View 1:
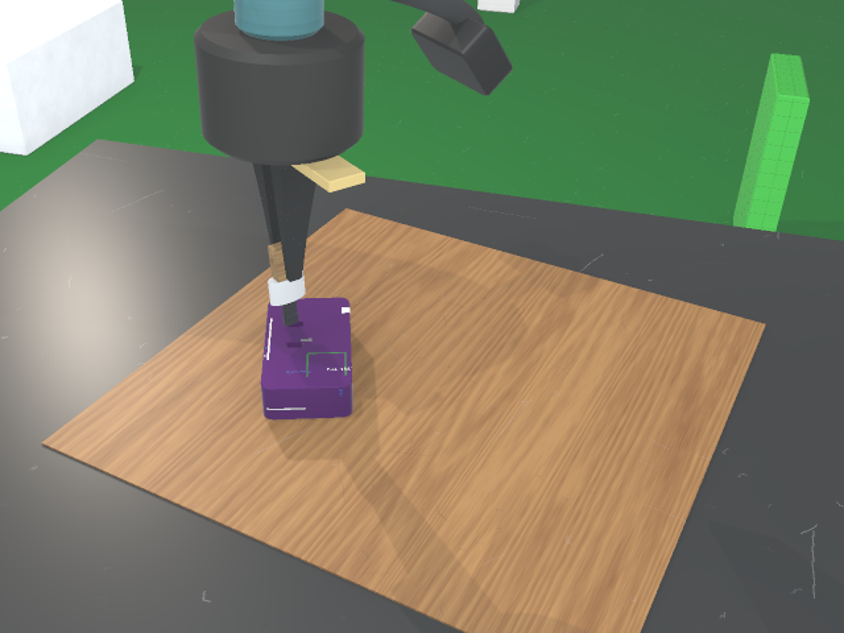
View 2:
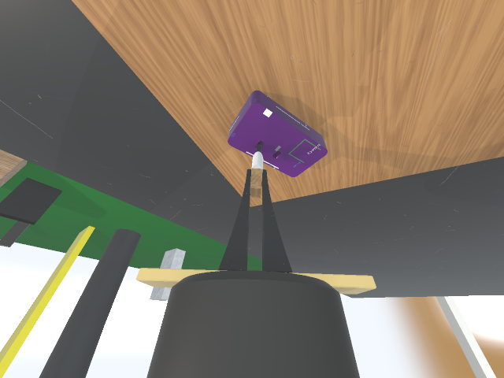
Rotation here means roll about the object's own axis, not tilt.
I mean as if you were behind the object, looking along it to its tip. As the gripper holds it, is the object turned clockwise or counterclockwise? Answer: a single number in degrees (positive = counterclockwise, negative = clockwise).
0
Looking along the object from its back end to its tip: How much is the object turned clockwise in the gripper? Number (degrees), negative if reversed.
0
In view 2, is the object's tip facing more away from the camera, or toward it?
away
